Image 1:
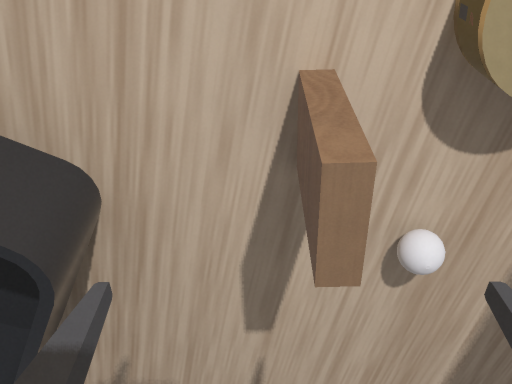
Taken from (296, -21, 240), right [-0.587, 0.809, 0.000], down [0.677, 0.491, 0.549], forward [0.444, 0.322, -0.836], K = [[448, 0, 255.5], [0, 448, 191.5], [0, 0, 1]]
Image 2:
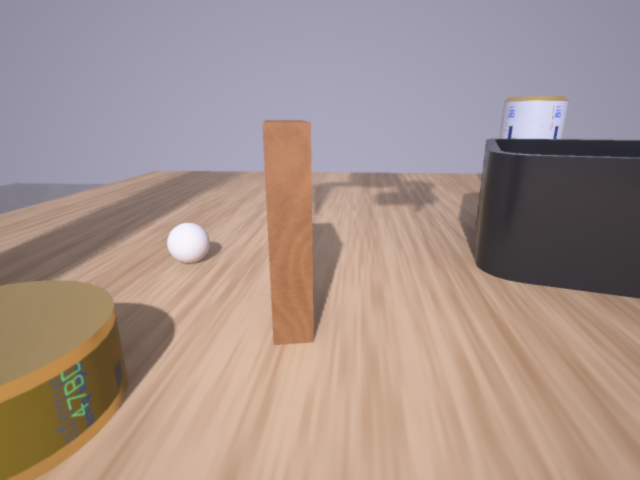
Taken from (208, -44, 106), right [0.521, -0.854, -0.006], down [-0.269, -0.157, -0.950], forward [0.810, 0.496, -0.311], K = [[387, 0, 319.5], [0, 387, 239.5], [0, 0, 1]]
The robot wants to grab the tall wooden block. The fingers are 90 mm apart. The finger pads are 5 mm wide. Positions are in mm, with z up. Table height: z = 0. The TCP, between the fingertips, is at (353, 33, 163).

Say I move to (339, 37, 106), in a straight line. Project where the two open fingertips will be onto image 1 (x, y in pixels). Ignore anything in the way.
(187, 144) and (456, 143)

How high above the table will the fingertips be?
106 mm

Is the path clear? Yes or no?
Yes
